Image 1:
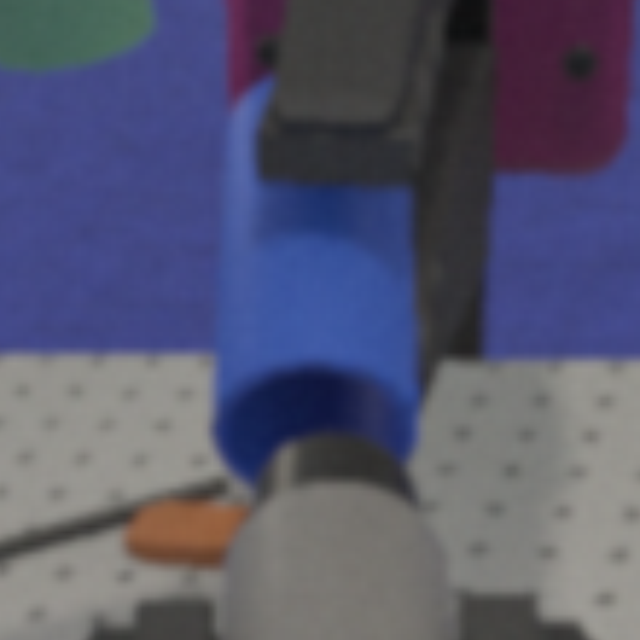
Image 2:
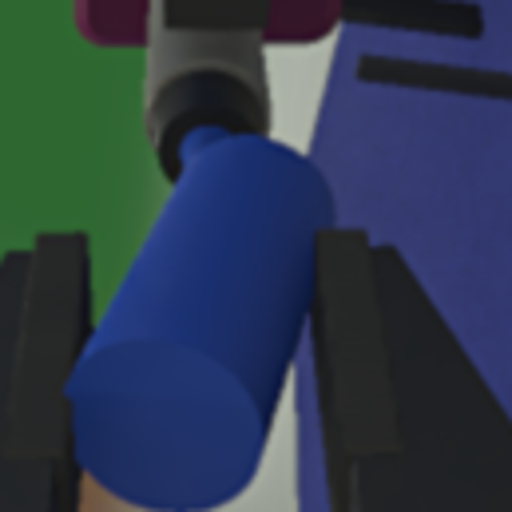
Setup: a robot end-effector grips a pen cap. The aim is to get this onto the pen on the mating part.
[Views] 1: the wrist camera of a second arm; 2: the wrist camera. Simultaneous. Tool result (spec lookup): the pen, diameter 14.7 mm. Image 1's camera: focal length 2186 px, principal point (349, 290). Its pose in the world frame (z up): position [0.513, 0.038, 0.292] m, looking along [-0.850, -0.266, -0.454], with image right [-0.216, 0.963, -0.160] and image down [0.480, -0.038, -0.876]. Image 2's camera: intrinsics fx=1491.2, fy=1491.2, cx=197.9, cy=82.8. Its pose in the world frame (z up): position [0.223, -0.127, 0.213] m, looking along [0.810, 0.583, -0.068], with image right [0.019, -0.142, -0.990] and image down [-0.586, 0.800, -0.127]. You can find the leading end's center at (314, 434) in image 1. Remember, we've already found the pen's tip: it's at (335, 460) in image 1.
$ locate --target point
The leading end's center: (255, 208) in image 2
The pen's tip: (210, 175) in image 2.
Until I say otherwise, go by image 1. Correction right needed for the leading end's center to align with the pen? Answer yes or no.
yes
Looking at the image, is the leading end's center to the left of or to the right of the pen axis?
left
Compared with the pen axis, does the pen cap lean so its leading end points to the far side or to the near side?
far side
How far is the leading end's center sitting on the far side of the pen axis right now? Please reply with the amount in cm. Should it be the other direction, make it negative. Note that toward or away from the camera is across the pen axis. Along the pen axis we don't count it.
0.51
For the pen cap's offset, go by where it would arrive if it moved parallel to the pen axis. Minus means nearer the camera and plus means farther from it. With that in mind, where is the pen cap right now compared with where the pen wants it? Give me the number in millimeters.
+5.1 mm
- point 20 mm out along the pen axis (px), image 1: (334, 343)
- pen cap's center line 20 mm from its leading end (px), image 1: (315, 286)
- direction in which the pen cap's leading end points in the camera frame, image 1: [0.01, 0.66, -0.75]
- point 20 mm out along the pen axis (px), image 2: (213, 255)
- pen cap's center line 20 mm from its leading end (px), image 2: (217, 298)
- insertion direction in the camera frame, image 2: [-0.01, -0.39, 0.92]
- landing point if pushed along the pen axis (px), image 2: (251, 161)
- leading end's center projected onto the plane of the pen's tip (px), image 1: (314, 511)
